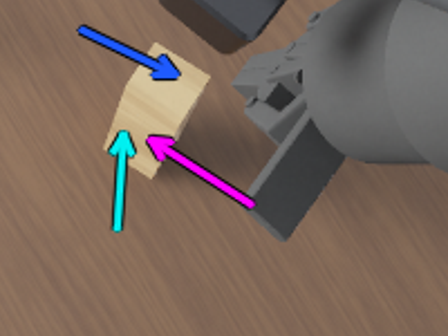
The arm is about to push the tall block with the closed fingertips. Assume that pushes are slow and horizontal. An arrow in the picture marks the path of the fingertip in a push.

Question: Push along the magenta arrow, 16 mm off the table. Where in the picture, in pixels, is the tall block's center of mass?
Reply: (153, 115)

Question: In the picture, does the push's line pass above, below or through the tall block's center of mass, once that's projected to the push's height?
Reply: Through it

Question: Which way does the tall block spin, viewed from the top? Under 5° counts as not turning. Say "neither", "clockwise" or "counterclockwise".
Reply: neither
